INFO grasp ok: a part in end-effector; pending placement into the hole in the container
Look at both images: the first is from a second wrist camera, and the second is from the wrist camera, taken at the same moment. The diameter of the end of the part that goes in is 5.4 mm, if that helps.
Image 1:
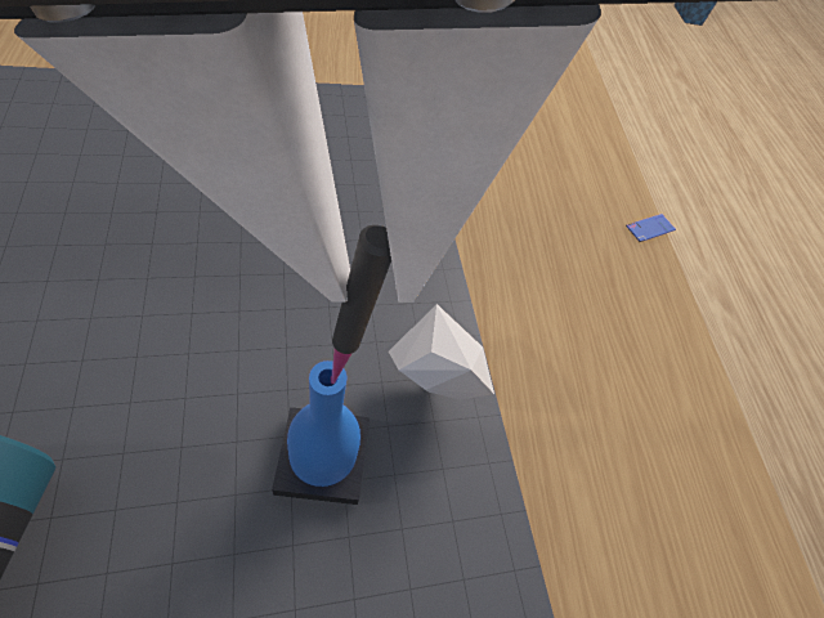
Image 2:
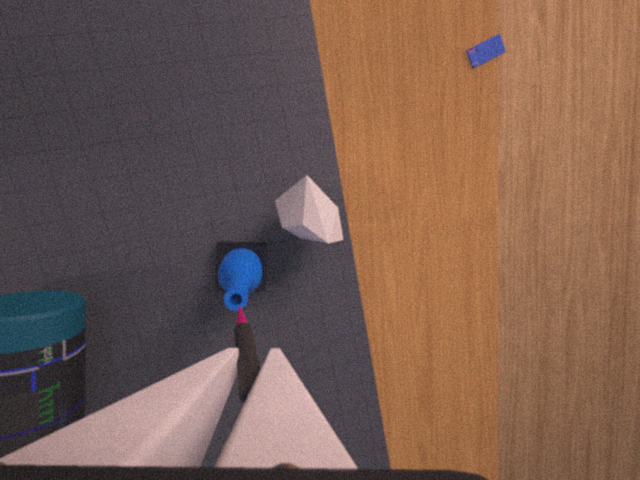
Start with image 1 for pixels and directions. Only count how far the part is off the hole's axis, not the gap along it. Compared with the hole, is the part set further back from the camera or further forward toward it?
Further forward
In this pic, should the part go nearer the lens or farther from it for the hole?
Farther
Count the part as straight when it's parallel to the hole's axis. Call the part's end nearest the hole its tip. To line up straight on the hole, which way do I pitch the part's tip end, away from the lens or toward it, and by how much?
Toward the lens, 2°
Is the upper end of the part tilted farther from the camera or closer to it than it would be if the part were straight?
closer
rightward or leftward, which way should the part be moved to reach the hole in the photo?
leftward
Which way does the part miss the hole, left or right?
right
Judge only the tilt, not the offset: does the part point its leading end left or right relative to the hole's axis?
Left
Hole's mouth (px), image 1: (328, 377)
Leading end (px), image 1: (333, 382)
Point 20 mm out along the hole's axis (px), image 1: (330, 346)
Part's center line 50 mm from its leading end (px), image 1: (361, 293)
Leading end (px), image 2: (239, 307)
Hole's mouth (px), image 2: (236, 299)
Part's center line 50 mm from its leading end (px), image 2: (247, 359)
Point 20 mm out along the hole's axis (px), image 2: (233, 313)
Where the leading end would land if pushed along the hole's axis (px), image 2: (239, 304)
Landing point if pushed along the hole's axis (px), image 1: (332, 386)
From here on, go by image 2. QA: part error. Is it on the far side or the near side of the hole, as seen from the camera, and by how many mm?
Far side, 2 mm
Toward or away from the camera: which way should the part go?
Toward the camera
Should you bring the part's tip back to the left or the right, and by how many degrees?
The right, 5°
